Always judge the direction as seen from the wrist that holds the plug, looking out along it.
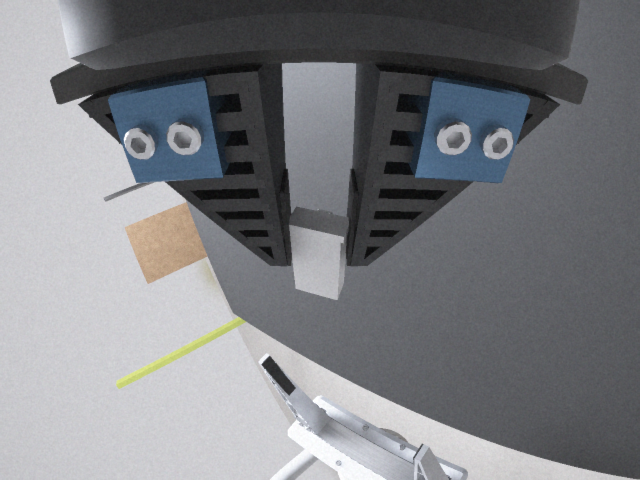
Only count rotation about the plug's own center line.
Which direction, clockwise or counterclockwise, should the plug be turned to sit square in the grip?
Counterclockwise
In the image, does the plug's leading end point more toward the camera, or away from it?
Away
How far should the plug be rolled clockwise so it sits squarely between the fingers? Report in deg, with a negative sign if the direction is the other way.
-19
